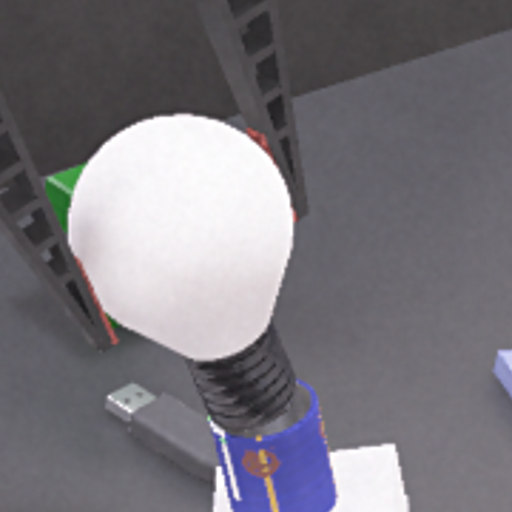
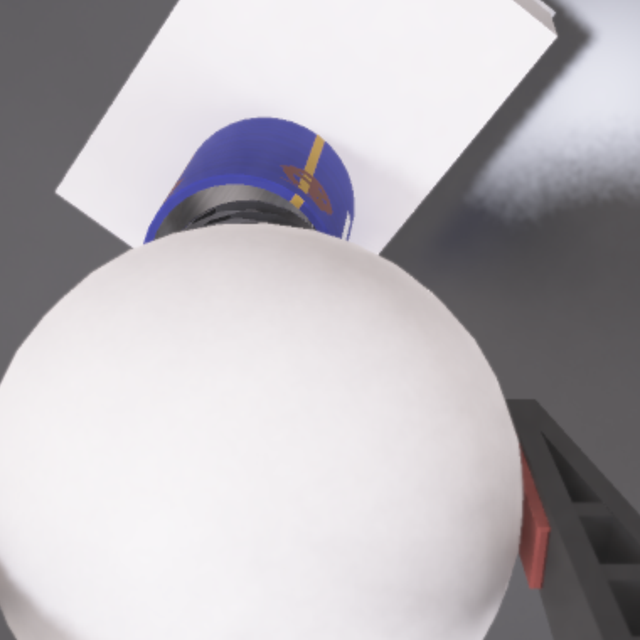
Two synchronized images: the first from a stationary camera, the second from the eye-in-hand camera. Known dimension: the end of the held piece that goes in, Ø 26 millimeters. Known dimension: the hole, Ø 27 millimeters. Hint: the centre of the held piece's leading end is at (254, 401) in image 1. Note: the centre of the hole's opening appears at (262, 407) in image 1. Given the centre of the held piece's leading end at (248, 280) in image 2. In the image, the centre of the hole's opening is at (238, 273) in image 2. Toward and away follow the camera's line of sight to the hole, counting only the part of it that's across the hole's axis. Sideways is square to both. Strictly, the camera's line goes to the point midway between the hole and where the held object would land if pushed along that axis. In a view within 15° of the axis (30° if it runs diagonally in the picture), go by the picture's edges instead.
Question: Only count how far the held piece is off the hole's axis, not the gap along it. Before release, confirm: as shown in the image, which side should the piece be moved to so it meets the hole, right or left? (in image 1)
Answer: Right
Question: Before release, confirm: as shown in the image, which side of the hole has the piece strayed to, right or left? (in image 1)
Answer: Left
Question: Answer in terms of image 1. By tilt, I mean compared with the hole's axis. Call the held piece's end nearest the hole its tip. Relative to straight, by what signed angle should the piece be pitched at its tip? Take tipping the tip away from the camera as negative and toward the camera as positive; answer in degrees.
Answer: +2°
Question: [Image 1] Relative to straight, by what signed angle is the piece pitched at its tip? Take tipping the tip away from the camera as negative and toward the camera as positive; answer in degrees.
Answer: -2°
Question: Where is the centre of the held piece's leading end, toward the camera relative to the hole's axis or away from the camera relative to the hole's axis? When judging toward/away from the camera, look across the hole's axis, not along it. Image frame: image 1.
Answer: Toward
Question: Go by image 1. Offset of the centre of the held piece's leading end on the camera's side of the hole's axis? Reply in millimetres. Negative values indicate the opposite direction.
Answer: 1.0
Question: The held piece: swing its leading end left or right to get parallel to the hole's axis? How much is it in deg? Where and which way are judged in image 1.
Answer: Left, 8°
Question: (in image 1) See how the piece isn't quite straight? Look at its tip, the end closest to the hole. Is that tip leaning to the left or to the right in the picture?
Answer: Right
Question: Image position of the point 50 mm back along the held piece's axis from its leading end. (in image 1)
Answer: (192, 256)
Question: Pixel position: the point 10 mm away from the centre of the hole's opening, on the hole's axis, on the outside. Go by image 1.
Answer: (255, 377)
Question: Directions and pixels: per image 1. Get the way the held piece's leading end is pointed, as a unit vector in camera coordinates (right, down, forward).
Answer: [0.38, 0.74, 0.55]
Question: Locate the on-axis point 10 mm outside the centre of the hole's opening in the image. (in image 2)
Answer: (228, 298)
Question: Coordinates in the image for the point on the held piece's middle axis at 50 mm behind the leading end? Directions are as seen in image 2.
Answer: (249, 451)
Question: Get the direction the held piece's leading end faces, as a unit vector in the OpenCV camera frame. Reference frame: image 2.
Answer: [-0.01, -0.51, 0.86]
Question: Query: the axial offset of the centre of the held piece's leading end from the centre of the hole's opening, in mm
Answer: 3.2 mm
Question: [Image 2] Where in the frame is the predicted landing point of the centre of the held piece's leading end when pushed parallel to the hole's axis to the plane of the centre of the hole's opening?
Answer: (251, 272)
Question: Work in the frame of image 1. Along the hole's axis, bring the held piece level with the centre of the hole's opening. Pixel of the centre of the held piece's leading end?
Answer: (256, 411)
